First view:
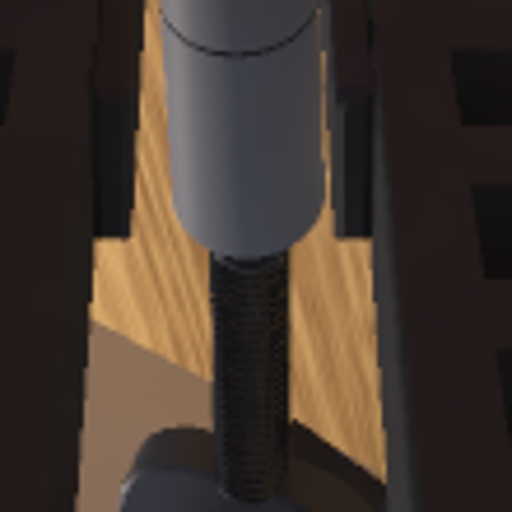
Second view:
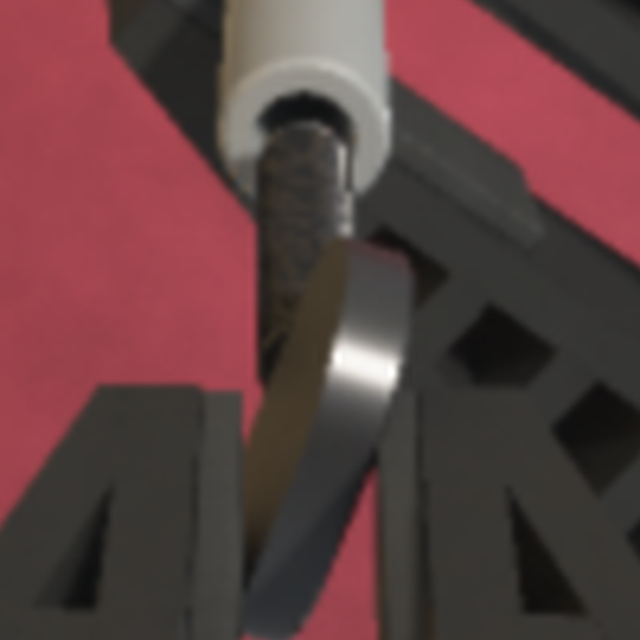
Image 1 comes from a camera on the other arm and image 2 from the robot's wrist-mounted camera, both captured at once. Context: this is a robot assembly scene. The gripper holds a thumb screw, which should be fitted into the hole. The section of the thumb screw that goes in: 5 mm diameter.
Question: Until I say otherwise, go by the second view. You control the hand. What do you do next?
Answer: It's lined up and straight, so guide it straight in.
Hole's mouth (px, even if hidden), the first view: (249, 197)
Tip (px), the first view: (249, 233)
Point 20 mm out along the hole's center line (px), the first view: (260, 434)
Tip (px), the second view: (303, 164)
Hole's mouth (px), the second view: (304, 139)
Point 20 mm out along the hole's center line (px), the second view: (303, 340)
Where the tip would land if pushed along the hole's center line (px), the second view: (304, 137)
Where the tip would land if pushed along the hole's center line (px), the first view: (247, 196)
